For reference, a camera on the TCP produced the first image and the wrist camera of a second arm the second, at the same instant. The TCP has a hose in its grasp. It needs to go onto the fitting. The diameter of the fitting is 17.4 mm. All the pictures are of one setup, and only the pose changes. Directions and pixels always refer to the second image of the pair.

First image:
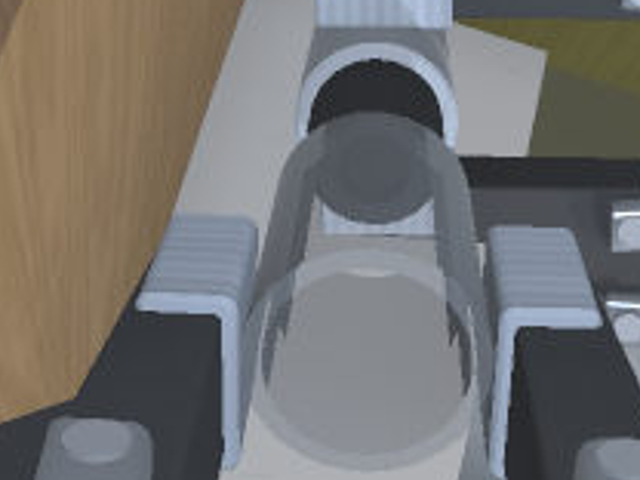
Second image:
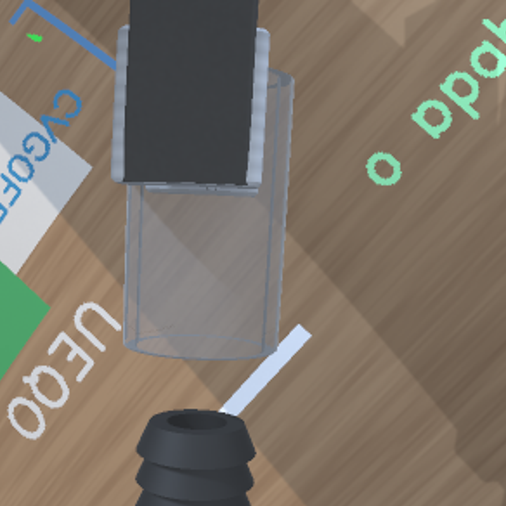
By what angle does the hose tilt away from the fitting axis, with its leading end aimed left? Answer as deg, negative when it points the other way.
0

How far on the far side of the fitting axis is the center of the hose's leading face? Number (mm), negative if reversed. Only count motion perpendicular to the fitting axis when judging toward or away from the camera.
0

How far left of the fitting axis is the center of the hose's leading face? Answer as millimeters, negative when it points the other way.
0

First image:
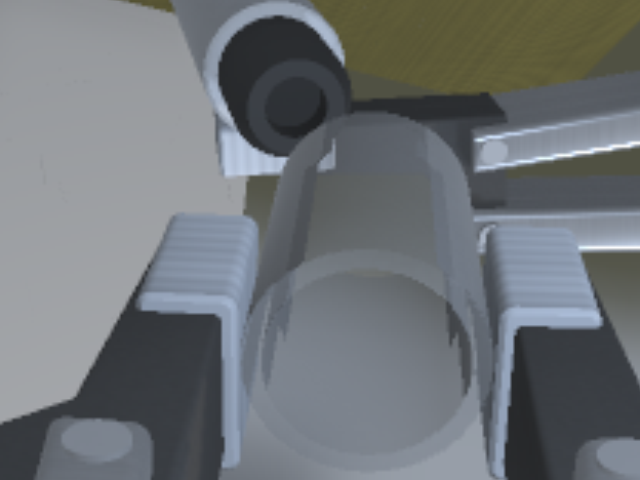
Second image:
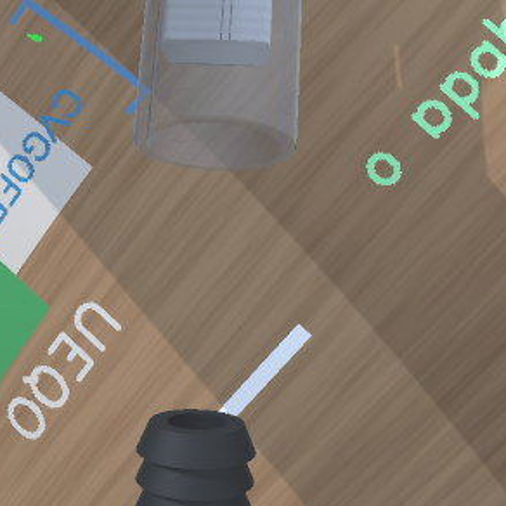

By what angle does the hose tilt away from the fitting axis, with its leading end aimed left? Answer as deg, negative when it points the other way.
1

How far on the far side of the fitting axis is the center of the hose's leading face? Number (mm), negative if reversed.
-2

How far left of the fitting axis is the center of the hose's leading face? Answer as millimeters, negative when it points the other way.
-1
